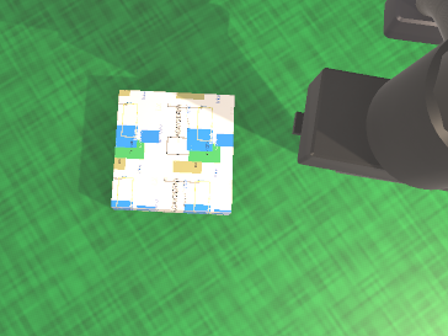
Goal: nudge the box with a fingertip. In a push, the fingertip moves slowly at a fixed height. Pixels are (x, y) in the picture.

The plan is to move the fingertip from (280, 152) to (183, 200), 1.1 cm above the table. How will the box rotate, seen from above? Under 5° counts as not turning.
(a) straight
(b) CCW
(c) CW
c
